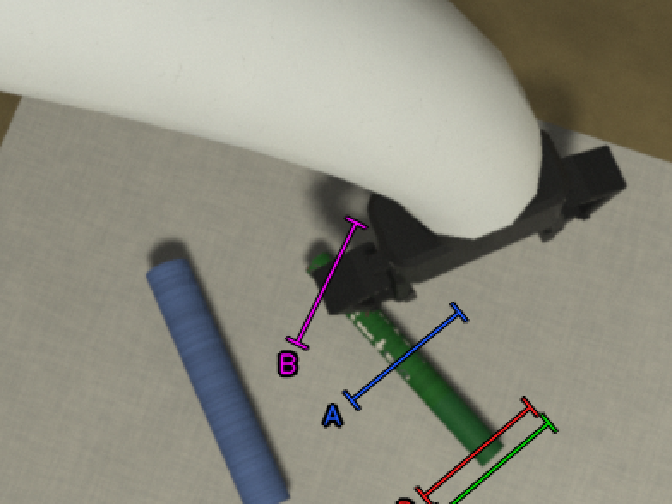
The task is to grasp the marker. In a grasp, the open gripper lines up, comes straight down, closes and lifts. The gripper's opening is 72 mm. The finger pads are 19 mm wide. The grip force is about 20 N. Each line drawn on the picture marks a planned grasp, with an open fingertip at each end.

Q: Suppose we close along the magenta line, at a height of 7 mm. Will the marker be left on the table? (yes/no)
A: no
